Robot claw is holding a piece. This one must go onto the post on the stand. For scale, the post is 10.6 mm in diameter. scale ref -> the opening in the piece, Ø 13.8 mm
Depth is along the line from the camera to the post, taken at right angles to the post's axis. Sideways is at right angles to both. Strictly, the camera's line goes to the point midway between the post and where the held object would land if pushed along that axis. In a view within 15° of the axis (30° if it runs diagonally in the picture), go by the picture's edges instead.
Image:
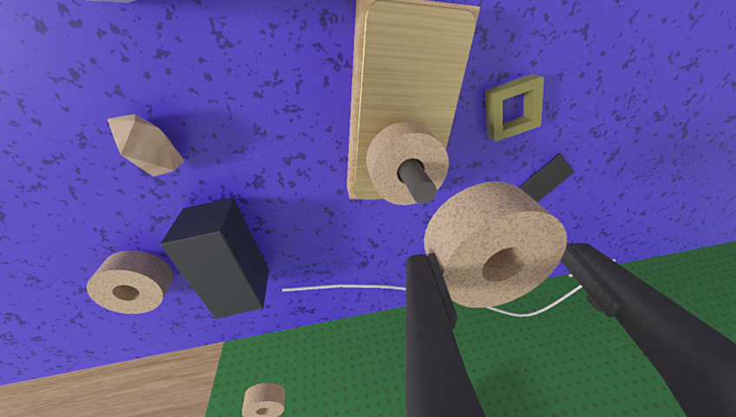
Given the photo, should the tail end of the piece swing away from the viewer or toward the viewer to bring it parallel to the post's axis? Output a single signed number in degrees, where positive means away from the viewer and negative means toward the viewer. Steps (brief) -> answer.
If it were straight, the piece would be seen about 48° from end-on
It's seen about 48° from end-on
Its tail end leans 48 - 48 = 0°
So: 0
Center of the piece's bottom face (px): [477, 230]
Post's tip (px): [424, 193]
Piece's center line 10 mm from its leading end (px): [492, 250]
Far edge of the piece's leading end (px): [496, 259]
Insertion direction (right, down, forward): [-0.17, -0.55, 0.82]
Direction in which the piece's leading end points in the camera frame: [-0.17, -0.55, 0.82]
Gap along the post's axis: 29.4 mm
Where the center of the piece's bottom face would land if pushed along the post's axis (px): [444, 188]
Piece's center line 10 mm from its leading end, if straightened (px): [492, 250]
